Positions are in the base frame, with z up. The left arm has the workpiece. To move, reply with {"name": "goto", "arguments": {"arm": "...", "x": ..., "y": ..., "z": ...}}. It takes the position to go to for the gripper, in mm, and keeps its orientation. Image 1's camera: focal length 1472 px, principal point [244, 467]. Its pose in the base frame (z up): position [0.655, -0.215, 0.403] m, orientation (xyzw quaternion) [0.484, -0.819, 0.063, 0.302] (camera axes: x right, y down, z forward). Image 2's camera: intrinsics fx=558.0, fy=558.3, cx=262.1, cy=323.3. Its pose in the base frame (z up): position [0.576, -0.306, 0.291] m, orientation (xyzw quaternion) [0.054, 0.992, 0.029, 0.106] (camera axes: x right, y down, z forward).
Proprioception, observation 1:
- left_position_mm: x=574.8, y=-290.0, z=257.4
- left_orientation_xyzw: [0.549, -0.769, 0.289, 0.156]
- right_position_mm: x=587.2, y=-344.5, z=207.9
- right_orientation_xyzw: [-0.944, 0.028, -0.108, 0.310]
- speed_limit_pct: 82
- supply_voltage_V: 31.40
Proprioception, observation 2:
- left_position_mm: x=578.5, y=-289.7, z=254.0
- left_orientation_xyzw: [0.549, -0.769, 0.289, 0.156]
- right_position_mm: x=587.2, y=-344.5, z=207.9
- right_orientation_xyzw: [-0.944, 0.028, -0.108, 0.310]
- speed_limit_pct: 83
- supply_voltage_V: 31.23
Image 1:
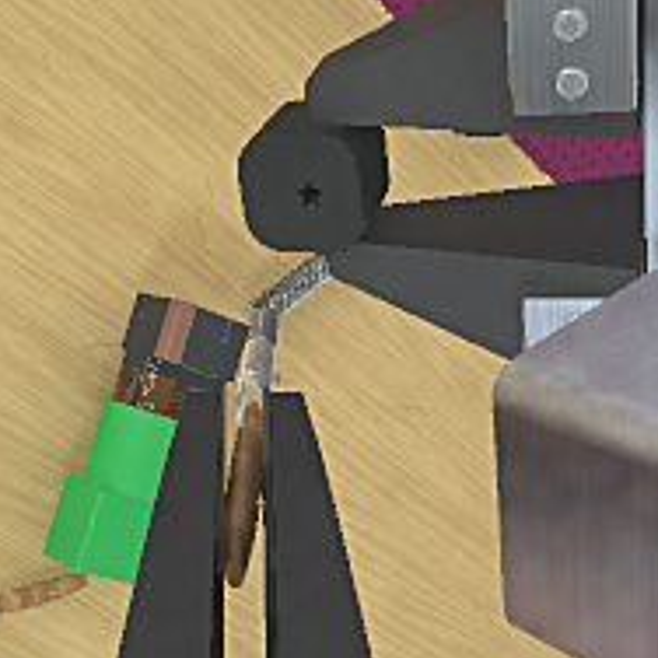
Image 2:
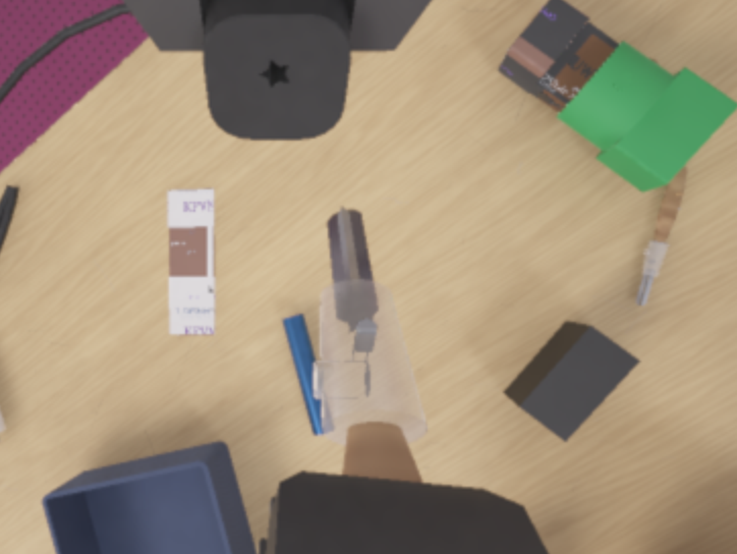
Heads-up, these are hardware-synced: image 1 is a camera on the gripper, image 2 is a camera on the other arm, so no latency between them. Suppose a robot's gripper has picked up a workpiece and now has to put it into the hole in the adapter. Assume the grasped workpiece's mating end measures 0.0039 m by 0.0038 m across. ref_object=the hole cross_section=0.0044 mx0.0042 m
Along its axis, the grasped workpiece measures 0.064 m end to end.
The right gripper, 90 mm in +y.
{"name": "goto", "arguments": {"arm": "right", "x": 587.2, "y": -254.5, "z": 207.9}}

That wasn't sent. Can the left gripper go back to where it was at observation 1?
{"name": "goto", "arguments": {"arm": "left", "x": 574.8, "y": -290.0, "z": 257.4}}

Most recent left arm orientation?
[0.549, -0.769, 0.289, 0.156]

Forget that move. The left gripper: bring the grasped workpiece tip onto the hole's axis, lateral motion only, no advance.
{"name": "goto", "arguments": {"arm": "left", "x": 586.2, "y": -290.6, "z": 255.4}}
